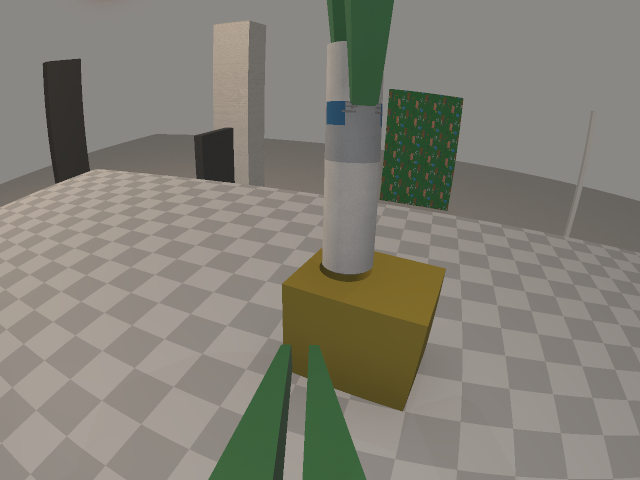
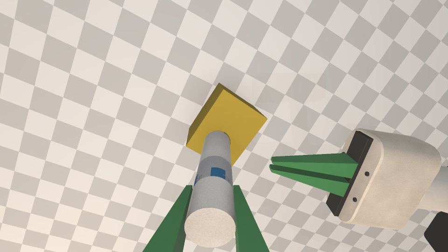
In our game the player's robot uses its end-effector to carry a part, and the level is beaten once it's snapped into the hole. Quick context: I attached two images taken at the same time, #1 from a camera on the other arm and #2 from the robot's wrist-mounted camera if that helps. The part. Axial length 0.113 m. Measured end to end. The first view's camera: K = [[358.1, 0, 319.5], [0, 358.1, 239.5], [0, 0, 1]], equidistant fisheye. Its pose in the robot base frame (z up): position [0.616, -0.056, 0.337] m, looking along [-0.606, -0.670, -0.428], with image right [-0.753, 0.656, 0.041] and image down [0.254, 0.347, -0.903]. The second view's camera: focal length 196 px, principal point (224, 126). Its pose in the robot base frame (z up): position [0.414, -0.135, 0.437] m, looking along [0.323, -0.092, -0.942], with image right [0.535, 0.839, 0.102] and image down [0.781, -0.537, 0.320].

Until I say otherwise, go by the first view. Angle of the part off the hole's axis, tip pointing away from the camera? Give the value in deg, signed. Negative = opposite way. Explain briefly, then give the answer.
If it were straight, the part would be seen about 61° from end-on
It's seen about 67° from end-on
Its back end leans 67 - 61 = 6° further from the camera, so its tip points nearer to the camera
So: -6

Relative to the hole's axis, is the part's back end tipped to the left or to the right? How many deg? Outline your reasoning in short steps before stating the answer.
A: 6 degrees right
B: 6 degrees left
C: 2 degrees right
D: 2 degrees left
Tip at (347, 264)
50 mm back along its center line: (351, 172)
If it were straight, that would be at (354, 174)
The difference has a component of 3.1 px to the left
At about 2.04 px/mm, that's 3.1 / 2.04 = 1.5 mm
Its back end leans asin(1.5 / 50) = 2° that way, so its tip points to the right
So: D

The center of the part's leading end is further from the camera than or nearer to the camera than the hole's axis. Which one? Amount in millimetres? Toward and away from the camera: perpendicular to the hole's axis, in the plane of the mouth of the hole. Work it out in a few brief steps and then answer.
The first view: tip at (347, 264), hole at (345, 267)
The second view: tip at (217, 142), hole at (217, 142)
Let g be the gap along the axis, d the offset away from the first view's camera, and s the offset to the right in the first view
s ≈ 0.8 mm
In the first view it looks 1.6 mm out along the axis: 0.87 g + 0.49 d = 1.6
In the second view it looks -0.5 mm across the axis (right is positive): -0.92 d + 0.4 s = -0.5
Solving: g = 1.3 mm, d = 0.9 mm
So: 0.9 mm further
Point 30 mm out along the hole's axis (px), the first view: (350, 215)
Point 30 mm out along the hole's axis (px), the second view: (219, 155)
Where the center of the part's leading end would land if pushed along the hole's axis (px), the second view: (217, 141)
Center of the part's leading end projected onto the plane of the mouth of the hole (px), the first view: (347, 267)
